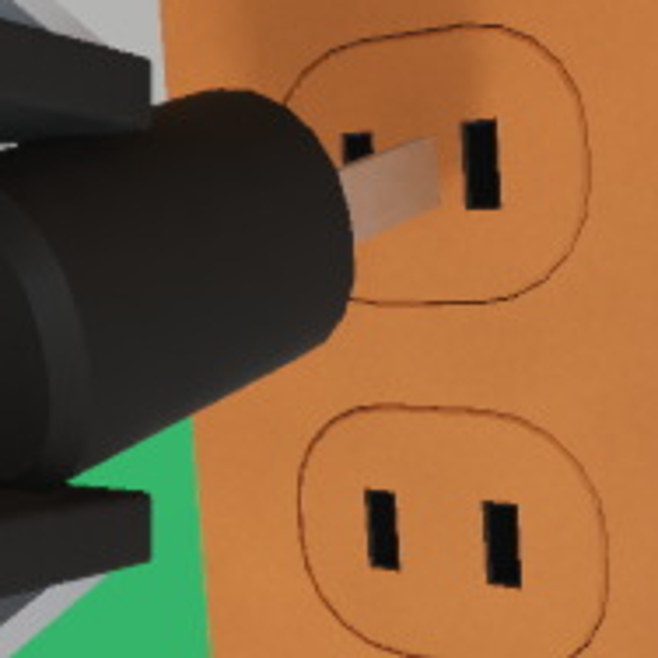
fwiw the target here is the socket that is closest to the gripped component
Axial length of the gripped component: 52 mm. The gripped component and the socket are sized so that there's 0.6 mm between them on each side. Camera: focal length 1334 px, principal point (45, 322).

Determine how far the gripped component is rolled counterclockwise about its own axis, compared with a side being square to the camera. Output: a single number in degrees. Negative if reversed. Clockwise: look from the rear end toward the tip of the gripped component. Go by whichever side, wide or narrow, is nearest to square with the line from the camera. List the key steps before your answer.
Across its tip, its midline runs from (366, 140) to (376, 206)
Square to the camera, that would run from (359, 142) to (384, 205)
So it's rolled about 15° clockwise
Final answer: -15

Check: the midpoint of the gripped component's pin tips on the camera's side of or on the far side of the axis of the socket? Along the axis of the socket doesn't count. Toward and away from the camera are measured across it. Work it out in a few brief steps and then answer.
Tip at (371, 173), socket at (417, 169)
Gap along the axis ≈ 6.2 mm
Pushed straight in, it lands at (403, 170)
Its miss has a component of 14.1 px away from the camera
Scale that way ≈ 9.53 px/mm
Offset = 14.1 / 9.53 = 1.5 mm
Final answer: Far side

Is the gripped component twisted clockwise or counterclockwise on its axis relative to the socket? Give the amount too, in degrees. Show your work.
Across its tip, its midline runs from (366, 140) to (376, 206)
Matched to the socket, that would run from (366, 140) to (376, 206)
So it's rolled about 0°
Final answer: 0°

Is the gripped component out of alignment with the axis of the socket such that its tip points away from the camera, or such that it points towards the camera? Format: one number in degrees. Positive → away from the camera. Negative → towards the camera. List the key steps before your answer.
If it were straight, the gripped component would be seen about 29° from end-on
It's seen about 35° from end-on
Its rear end leans 35 - 29 = 6° away from the camera, so its tip points towards the camera
Final answer: -6

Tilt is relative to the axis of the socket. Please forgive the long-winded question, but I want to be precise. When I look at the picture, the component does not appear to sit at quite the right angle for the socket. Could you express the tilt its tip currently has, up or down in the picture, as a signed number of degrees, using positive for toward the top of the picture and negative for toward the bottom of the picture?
+9°

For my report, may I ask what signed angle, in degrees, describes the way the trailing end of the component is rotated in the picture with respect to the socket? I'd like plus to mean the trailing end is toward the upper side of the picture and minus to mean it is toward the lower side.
-9°

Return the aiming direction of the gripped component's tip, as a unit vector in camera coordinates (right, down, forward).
[0.71, -0.30, 0.64]
